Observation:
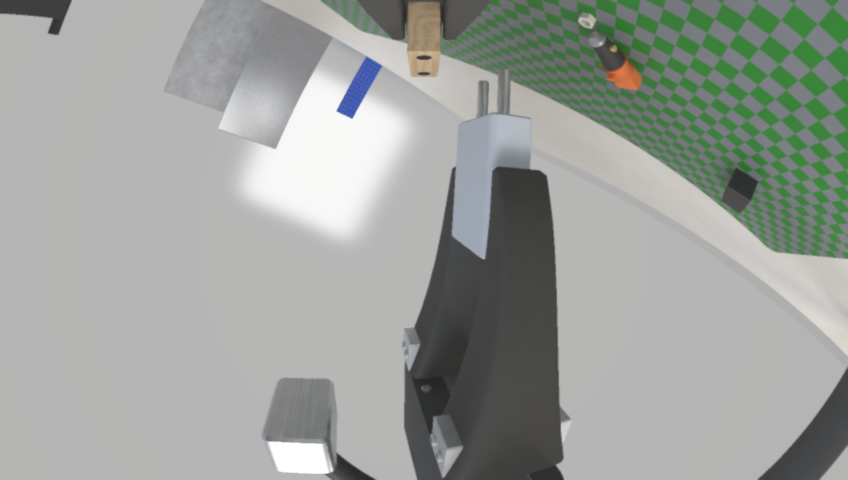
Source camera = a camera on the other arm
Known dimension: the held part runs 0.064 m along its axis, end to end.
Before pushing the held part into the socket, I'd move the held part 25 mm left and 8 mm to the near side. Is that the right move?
Not yet. Tilt the held part's tail end 2.7 deg right, pivoting on its tip. Twist it 12.0 deg counterclockwise, as seen from its tail end. Then make that move, and slide it straight in.
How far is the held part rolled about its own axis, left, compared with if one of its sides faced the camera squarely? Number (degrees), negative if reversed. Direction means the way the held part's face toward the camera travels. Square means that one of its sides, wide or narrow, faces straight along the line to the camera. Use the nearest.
-23.5
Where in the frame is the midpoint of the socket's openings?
(423, 66)
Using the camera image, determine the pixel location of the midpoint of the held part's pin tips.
(493, 75)
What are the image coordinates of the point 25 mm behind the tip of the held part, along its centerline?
(490, 141)
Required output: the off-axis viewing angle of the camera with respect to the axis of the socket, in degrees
72.3
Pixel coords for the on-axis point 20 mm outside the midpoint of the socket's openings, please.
(423, 121)
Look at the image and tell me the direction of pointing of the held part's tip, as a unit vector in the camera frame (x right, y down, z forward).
[0.05, -0.97, -0.23]
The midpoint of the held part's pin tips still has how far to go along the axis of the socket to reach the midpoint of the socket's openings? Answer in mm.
1 mm
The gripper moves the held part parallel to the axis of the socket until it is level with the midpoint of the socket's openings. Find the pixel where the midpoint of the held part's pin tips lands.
(493, 72)
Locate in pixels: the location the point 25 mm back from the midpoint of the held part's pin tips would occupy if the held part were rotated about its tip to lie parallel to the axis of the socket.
(493, 141)
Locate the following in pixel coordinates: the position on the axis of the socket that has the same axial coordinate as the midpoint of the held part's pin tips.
(423, 69)
